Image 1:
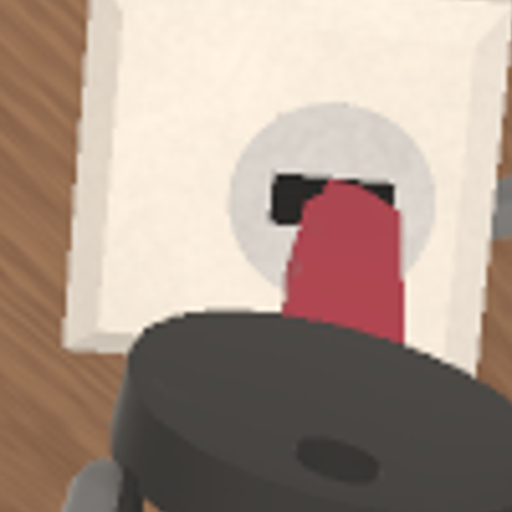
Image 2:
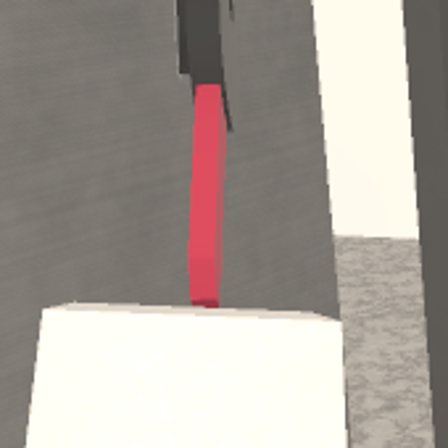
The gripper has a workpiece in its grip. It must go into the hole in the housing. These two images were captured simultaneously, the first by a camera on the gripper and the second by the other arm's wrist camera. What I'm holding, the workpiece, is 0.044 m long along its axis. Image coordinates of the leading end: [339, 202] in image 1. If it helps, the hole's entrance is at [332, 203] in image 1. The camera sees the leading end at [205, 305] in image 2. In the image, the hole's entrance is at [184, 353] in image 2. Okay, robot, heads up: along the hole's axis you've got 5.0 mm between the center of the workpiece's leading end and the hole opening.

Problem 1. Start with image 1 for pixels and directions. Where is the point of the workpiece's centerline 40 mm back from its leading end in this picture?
[327, 500]
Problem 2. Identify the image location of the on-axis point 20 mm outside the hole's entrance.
[325, 322]
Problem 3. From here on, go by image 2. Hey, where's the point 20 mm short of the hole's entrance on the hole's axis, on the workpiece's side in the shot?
[191, 180]
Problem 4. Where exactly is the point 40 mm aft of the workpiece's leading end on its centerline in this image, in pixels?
[215, 4]
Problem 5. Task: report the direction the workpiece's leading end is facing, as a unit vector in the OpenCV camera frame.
[-0.03, 0.82, -0.57]
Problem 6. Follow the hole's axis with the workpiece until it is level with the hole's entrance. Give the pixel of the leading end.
[203, 351]
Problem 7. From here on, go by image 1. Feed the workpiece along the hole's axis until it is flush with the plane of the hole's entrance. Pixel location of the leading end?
[340, 176]
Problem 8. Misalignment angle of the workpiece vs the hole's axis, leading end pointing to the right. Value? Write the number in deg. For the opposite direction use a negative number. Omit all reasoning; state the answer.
0
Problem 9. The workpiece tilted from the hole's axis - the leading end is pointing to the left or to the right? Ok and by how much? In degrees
0°
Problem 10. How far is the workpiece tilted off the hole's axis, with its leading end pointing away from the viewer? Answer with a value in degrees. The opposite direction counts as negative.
0
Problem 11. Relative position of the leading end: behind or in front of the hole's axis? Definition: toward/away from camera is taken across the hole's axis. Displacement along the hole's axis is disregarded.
in front
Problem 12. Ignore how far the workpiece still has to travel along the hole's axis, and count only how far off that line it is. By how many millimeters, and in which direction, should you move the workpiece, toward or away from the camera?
2 mm away from the camera
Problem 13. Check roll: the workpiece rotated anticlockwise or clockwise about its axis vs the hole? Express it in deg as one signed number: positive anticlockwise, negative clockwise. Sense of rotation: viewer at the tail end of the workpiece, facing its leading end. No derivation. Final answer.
-9
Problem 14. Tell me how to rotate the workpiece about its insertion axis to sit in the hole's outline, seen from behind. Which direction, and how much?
Counterclockwise, 9 degrees
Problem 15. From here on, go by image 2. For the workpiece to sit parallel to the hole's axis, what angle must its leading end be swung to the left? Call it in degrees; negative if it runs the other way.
0
